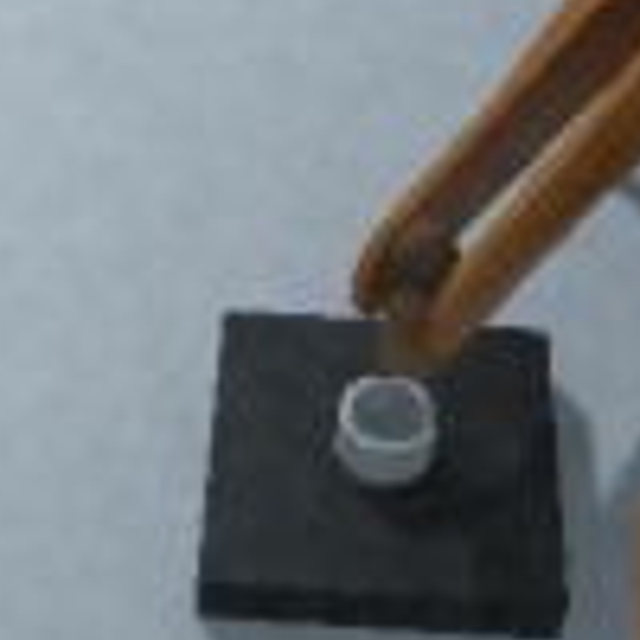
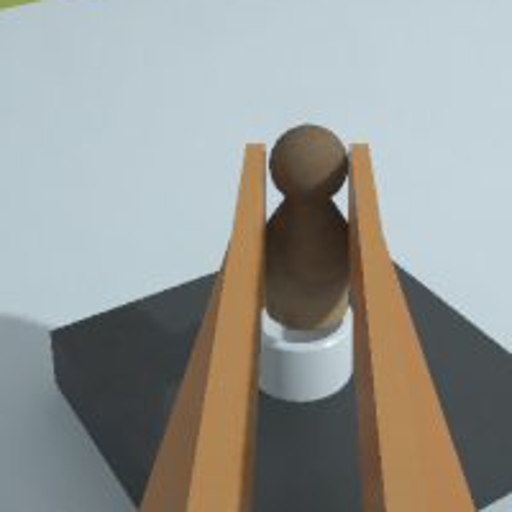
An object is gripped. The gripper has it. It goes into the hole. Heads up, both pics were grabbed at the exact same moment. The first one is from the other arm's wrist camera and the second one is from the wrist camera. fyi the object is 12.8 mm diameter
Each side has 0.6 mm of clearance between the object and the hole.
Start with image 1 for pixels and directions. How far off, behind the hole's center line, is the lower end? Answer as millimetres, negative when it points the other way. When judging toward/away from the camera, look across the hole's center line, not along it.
7.4
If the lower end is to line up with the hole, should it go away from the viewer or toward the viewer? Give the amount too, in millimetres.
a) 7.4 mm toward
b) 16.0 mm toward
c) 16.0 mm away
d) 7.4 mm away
a
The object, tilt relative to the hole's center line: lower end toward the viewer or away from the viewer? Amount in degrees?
0.4 degrees toward
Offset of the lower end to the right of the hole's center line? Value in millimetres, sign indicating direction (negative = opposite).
2.7
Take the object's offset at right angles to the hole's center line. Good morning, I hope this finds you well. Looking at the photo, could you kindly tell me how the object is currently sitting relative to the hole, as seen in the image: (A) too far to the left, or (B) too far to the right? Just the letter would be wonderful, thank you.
B
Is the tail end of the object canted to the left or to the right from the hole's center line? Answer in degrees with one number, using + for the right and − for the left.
-0.9
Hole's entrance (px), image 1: (388, 411)
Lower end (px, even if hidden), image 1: (412, 354)
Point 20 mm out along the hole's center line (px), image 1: (398, 335)
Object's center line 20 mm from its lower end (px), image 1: (422, 274)
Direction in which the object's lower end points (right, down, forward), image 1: [-0.01, 0.68, 0.73]
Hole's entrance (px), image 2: (300, 315)
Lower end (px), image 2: (306, 306)
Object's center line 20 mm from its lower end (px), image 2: (308, 191)
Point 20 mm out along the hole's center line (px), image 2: (299, 207)
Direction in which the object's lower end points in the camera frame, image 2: [-0.02, 0.93, 0.37]
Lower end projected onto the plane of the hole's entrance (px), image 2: (306, 346)
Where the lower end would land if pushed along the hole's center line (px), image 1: (408, 382)
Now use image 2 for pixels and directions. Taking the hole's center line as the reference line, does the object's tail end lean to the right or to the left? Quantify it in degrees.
1.0 degrees right
